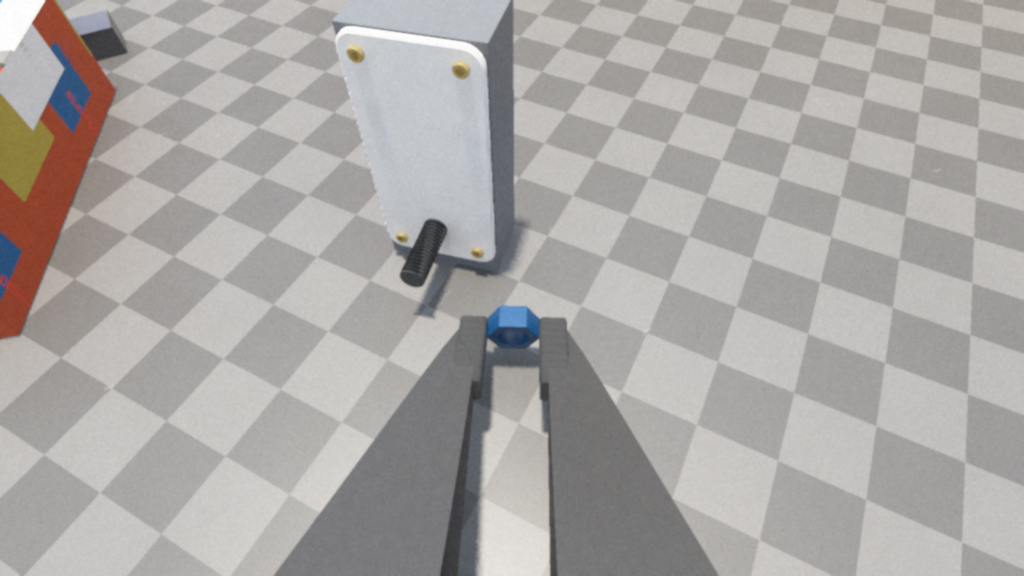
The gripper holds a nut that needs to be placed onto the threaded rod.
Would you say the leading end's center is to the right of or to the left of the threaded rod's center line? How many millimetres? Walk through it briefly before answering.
Leading end at [513, 317], threaded rod at [411, 279]
Gap along the axis ≈ 3.2 mm
Pushed straight on, it lands at [516, 308]
Its miss has a component of 108.0 px right
Scale that way ≈ 3.44 px/mm
Offset = 108.0 / 3.44 = 31.4 mm
Final answer: 31.4 mm right

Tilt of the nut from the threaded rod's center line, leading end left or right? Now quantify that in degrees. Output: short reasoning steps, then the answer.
Leading end at [513, 317]
10 mm back along its center line: [512, 348]
If it were straight, that would be at [504, 346]
The difference has a component of 8.3 px right
At about 3.6 px/mm, that's 8.3 / 3.6 = 2.3 mm
Its tail end leans asin(2.3 / 10) = 13° that way, so its leading end points left
Final answer: 13° left
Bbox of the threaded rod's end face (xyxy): [399, 271, 423, 287]
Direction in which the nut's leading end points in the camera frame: [0.03, -0.83, 0.55]
